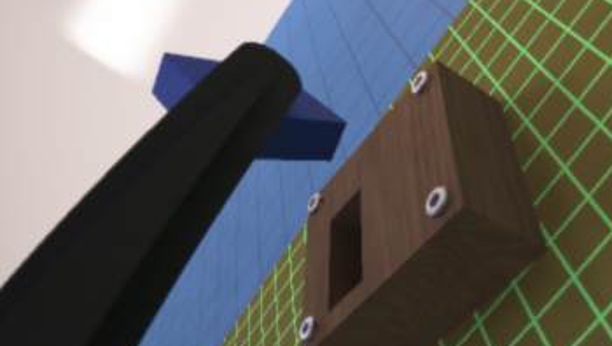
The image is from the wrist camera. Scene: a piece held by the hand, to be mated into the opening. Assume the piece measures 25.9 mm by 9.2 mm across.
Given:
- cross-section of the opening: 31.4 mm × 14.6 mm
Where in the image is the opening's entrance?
[344, 247]
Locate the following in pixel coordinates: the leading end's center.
[305, 113]
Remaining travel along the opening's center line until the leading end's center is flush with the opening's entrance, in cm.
2.58 cm
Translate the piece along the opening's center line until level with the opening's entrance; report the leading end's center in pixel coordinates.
[398, 166]
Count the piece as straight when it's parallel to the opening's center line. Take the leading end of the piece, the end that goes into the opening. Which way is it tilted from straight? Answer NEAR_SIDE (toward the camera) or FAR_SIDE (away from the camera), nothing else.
FAR_SIDE
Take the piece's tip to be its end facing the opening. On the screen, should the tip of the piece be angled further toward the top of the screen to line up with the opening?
No
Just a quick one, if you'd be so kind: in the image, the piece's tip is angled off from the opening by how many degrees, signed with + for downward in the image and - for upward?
-20°
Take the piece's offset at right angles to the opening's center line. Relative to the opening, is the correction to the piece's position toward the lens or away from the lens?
Away from the lens
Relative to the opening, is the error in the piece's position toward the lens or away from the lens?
Toward the lens
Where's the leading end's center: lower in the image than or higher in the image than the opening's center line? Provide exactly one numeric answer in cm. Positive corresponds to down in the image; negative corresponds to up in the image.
-2.31
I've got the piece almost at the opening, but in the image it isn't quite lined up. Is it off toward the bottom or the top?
top
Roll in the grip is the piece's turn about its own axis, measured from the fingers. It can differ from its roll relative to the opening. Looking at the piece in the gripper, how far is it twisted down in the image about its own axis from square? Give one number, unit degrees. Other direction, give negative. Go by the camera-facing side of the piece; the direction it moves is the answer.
-21
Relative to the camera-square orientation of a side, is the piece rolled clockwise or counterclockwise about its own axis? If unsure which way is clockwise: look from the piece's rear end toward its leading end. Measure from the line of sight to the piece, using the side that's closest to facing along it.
clockwise
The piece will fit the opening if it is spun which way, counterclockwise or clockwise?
clockwise
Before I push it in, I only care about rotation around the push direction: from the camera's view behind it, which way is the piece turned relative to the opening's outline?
Counterclockwise
